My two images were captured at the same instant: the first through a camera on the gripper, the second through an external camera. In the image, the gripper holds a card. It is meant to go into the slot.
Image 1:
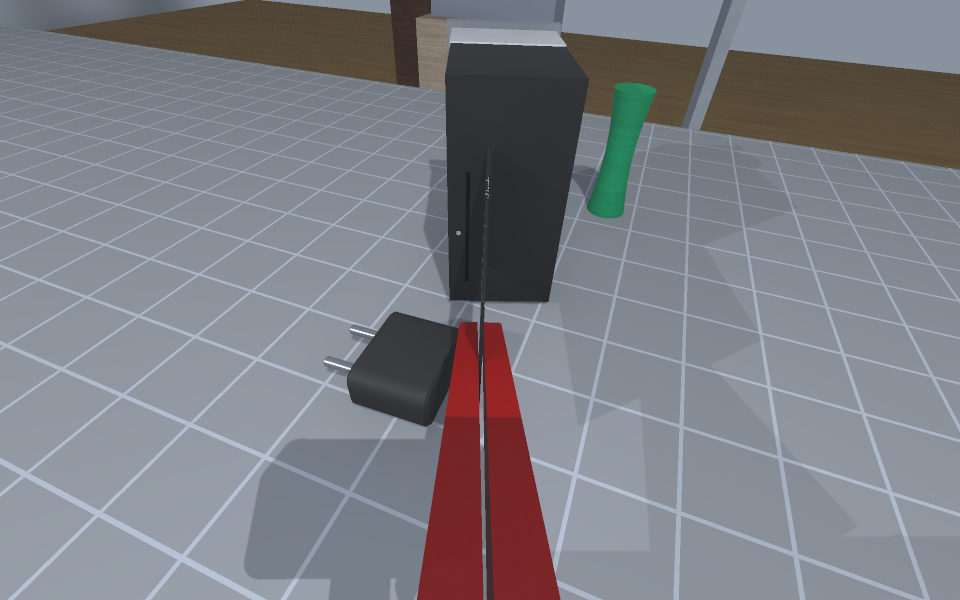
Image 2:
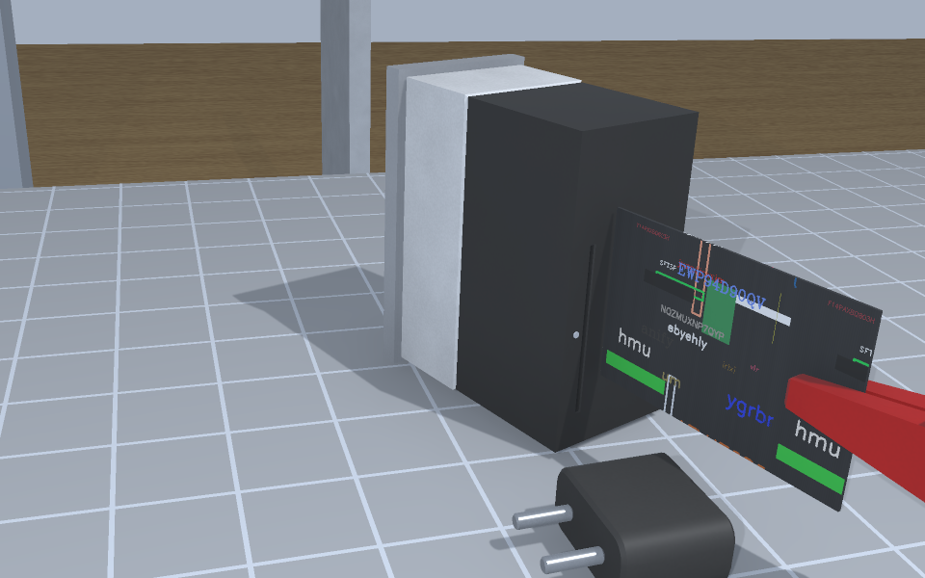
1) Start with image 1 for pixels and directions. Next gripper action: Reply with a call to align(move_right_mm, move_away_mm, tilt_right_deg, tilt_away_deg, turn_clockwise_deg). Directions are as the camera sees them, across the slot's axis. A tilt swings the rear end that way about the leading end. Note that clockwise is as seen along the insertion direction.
align(-7.8, 10.9, 3, 0, 0)
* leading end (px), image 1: (485, 211)
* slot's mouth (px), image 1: (467, 232)
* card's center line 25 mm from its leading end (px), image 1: (484, 246)
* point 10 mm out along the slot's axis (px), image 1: (467, 246)
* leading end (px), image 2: (609, 293)
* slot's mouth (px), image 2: (585, 331)
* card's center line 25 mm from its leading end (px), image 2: (670, 323)
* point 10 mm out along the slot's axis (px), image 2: (609, 343)
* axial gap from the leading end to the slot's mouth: 0.0013 m
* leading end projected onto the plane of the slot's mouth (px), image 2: (605, 291)
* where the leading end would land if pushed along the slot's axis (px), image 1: (485, 210)
